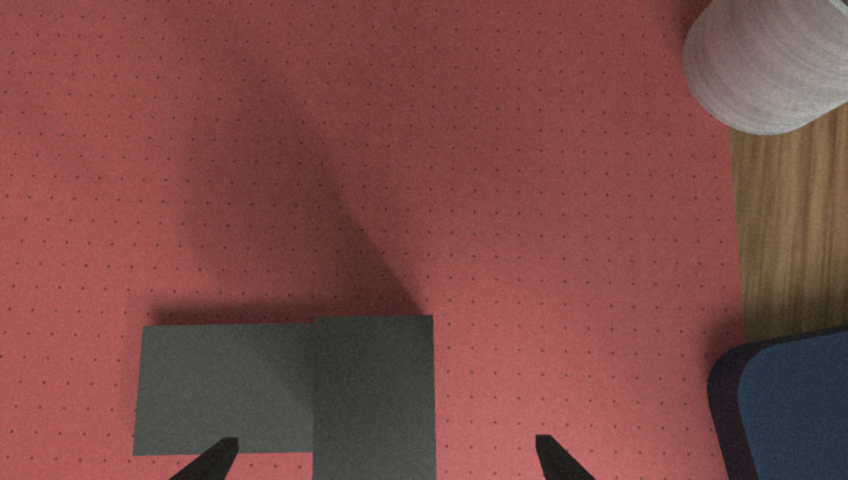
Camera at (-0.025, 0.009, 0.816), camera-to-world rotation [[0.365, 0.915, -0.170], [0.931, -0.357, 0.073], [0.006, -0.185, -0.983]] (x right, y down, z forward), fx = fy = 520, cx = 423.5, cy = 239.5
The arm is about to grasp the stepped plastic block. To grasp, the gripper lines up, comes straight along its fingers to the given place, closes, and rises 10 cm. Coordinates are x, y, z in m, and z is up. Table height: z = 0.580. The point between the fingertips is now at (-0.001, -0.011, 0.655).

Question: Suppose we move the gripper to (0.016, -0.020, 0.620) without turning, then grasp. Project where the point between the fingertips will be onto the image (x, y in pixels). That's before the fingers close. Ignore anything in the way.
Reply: (385, 479)

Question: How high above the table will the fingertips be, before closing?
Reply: 0.040 m

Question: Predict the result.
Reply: The fingers miss it, and close on air.
